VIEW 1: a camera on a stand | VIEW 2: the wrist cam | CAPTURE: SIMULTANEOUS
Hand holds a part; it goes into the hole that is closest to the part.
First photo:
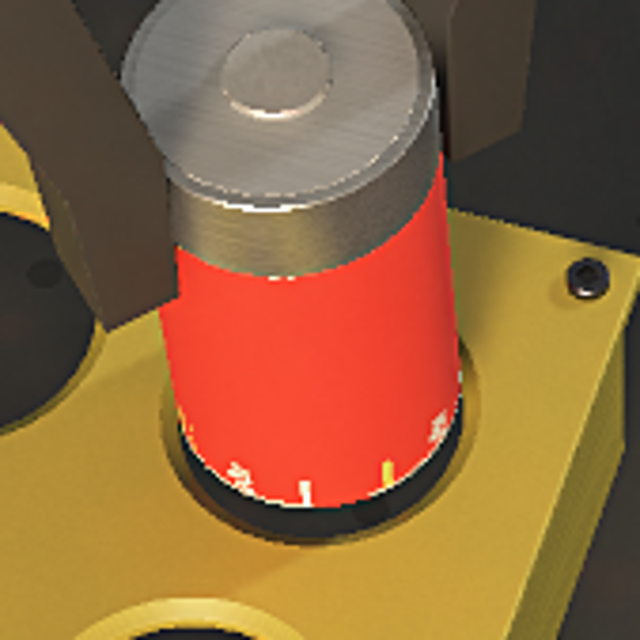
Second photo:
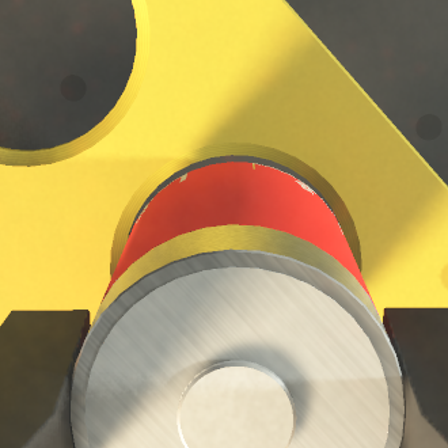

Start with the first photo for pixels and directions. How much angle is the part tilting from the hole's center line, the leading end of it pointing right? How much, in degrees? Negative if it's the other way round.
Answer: 0
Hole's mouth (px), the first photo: (320, 406)
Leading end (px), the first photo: (318, 385)
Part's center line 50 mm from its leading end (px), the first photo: (285, 138)
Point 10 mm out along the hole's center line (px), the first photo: (314, 361)
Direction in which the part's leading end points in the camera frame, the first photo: [-0.01, 0.57, 0.82]
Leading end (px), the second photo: (236, 274)
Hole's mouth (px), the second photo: (235, 268)
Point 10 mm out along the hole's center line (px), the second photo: (235, 284)
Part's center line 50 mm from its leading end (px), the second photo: (236, 381)
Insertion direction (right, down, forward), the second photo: [0.03, -0.26, 0.96]
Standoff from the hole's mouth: 4.4 mm
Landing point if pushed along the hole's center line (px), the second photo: (236, 267)
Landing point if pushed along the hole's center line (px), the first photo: (321, 405)
